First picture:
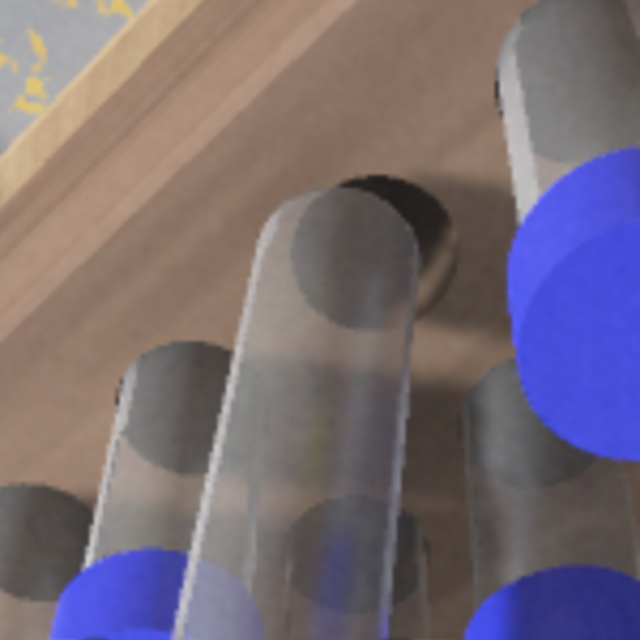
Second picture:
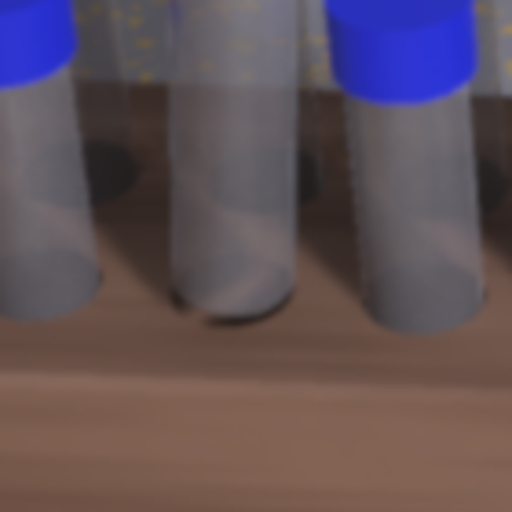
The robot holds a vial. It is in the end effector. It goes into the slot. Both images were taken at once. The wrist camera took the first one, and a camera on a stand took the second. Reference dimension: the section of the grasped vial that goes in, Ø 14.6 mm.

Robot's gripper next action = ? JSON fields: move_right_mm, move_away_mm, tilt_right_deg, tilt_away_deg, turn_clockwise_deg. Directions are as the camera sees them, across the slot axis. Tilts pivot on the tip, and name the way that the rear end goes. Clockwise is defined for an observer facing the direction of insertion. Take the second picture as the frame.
{"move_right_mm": -0.3, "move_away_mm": 3.7, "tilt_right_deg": -5, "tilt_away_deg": 1, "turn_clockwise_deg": 0}
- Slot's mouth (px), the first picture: [374, 256]
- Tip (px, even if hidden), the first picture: [338, 256]
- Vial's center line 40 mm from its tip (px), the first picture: [295, 538]
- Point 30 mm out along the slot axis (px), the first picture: [375, 430]
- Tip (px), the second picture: [233, 284]
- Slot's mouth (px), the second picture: [232, 290]
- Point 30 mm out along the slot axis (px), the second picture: [208, 94]
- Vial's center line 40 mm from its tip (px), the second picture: [232, 17]
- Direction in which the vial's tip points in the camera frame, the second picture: [-0.15, 0.79, 0.60]
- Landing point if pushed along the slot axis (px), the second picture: [236, 308]
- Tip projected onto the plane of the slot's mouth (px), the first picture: [339, 238]

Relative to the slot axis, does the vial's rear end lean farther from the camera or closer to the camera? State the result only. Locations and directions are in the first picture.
Farther
